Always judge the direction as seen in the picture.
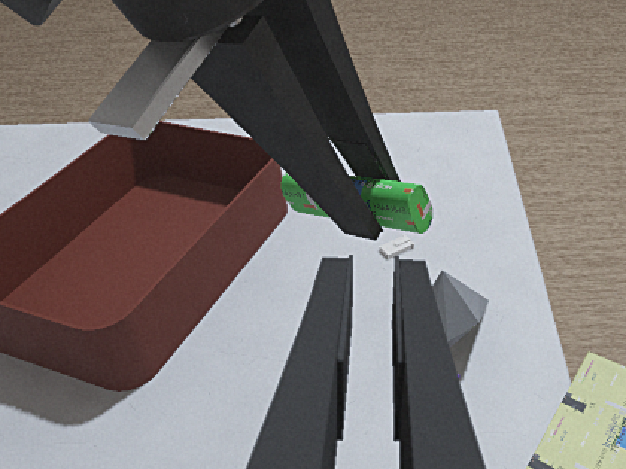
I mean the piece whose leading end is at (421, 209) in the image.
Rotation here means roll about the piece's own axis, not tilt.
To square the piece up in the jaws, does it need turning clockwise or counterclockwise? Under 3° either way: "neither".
counterclockwise
